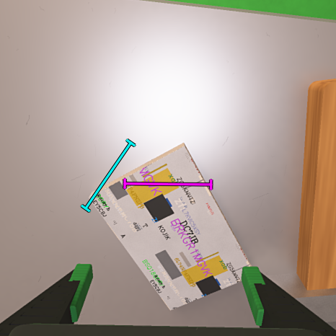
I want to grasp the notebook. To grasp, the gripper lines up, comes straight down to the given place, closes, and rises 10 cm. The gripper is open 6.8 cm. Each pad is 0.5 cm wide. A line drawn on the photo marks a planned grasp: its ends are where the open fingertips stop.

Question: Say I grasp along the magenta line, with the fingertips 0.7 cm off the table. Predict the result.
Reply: A finger hits the notebook on the way in.
